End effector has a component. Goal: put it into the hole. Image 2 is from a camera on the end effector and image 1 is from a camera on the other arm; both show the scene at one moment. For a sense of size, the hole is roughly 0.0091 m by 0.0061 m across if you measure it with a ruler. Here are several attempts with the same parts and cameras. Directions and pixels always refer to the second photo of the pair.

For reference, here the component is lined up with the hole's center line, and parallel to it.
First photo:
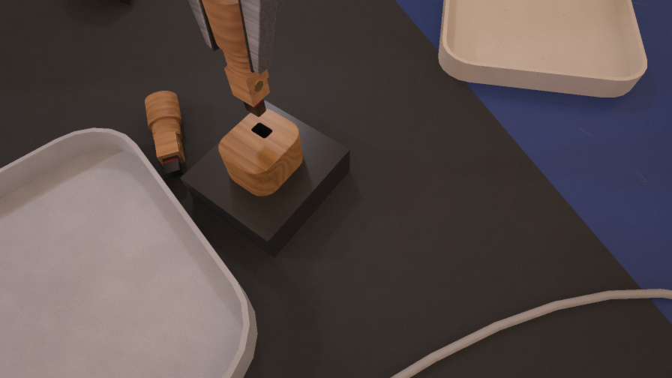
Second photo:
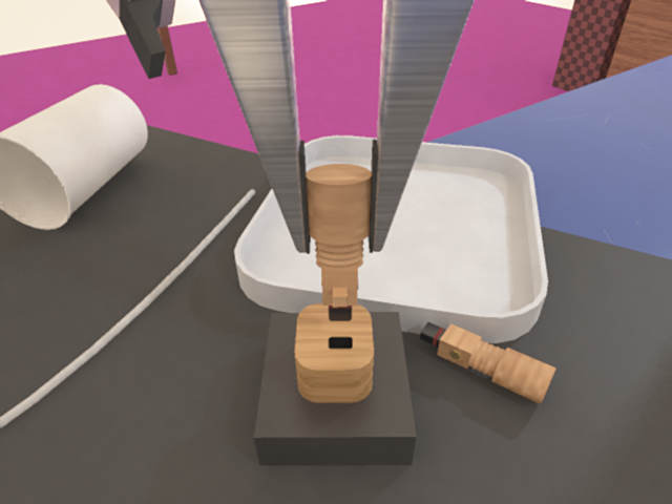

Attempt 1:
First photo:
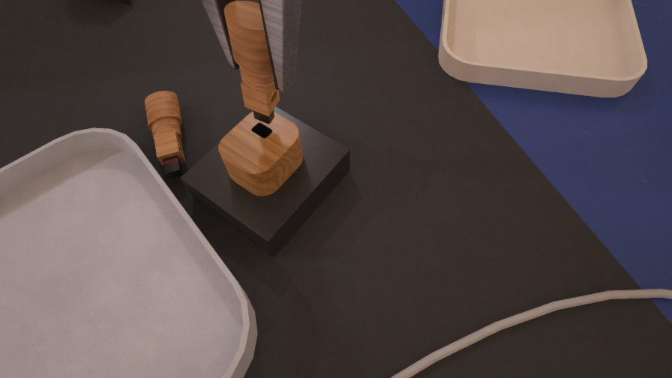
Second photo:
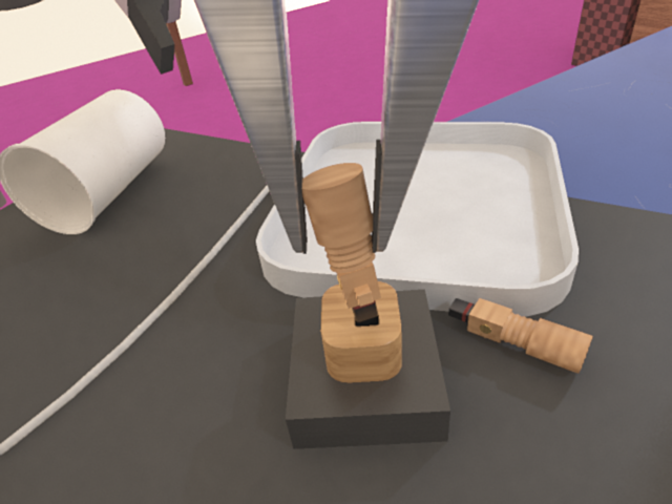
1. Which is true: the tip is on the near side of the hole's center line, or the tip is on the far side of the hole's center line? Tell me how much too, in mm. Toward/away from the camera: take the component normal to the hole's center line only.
near side, 3.1 mm

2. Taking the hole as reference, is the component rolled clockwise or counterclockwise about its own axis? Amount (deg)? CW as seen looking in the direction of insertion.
counterclockwise, 14°

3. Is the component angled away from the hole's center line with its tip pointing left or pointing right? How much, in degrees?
right, 7°

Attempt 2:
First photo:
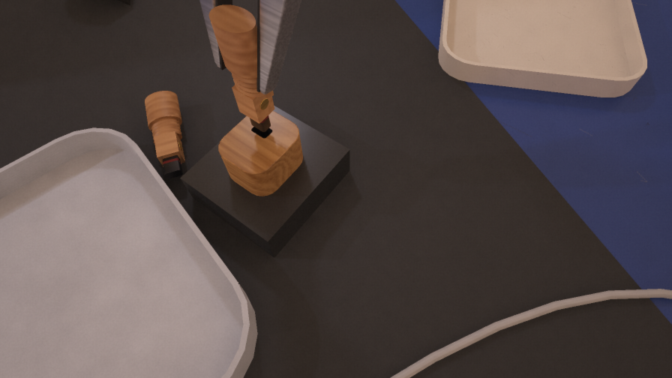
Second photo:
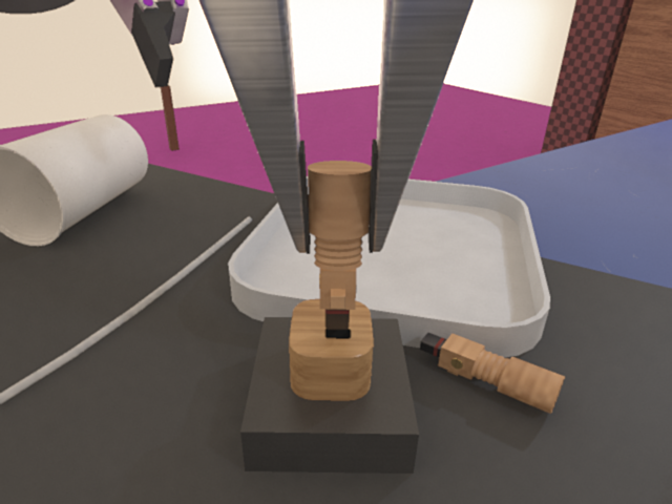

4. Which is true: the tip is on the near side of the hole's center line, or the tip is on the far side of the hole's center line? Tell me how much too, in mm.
near side, 0.2 mm

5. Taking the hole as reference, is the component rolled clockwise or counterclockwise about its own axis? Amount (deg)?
0°

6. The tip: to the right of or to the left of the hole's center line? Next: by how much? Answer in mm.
left, 0.4 mm

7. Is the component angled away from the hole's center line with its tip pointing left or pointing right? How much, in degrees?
0°

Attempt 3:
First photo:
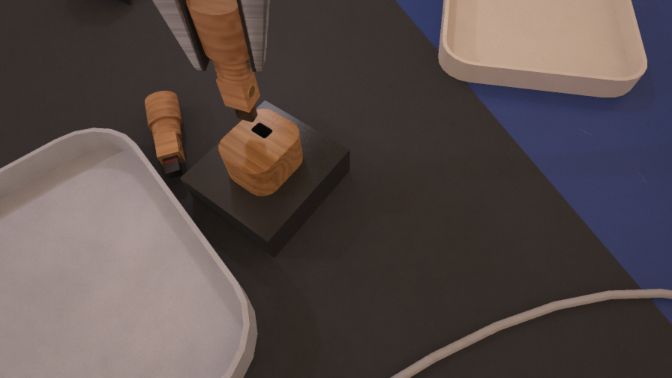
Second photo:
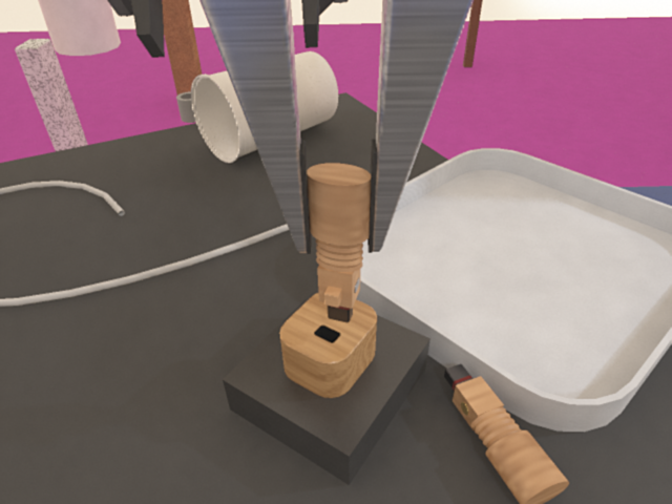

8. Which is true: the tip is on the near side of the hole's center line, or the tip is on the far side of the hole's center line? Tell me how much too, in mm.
near side, 0.3 mm

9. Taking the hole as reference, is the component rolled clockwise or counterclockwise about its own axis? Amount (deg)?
counterclockwise, 16°

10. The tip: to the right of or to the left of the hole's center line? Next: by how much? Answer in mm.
right, 4.7 mm

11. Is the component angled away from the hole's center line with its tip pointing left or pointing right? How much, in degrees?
0°

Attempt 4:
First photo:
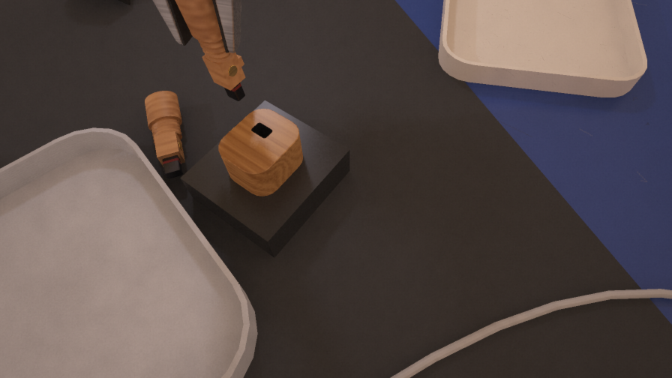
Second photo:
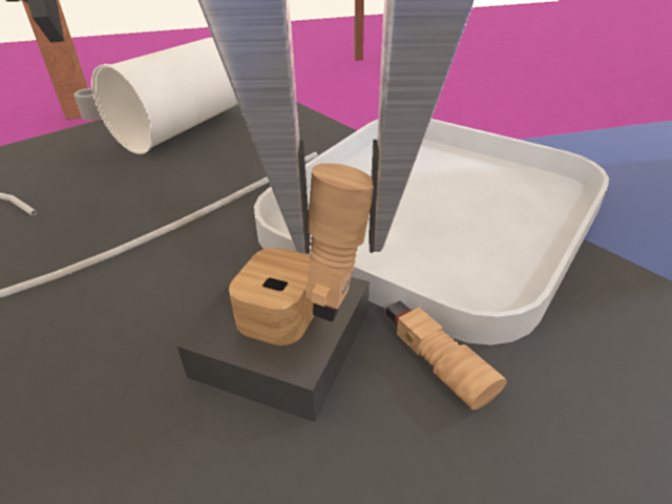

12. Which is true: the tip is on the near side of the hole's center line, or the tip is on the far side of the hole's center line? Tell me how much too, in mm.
near side, 18.8 mm

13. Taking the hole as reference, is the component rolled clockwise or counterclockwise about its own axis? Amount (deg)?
clockwise, 1°

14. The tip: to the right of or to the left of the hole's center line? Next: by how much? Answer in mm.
right, 17.1 mm

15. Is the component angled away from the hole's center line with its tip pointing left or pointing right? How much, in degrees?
left, 7°

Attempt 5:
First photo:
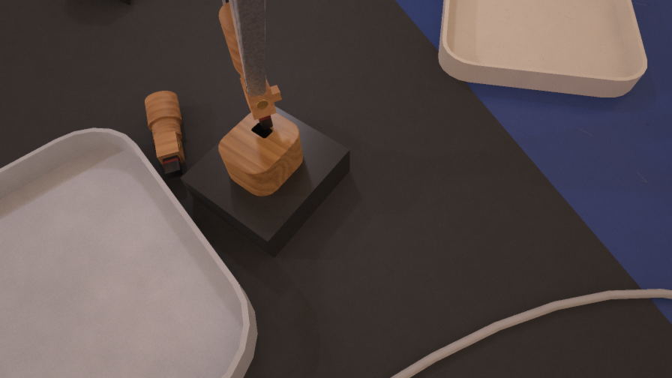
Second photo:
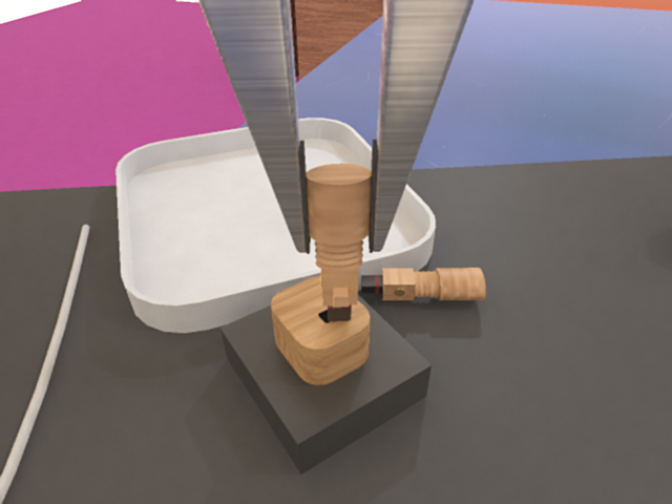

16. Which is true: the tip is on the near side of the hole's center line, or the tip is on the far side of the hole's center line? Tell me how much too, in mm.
near side, 2.8 mm

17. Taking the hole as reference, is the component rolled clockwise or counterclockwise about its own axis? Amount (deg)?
clockwise, 31°

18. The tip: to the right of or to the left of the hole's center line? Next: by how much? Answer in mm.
right, 2.6 mm

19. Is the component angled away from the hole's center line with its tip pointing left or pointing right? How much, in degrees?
0°
